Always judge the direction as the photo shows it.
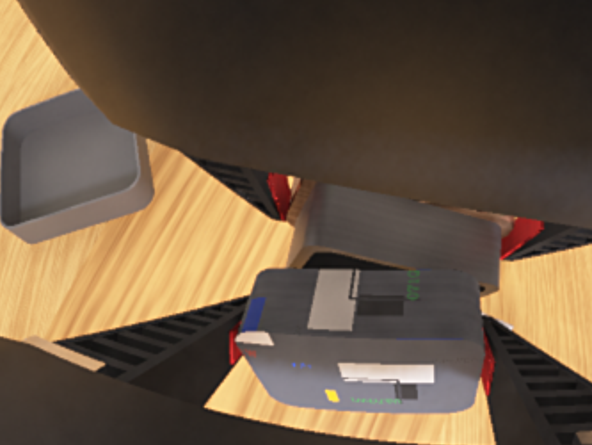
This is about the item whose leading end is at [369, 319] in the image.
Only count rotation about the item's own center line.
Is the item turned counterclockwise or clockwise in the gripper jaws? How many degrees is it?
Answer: 5° counterclockwise
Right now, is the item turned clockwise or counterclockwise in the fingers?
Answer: counterclockwise
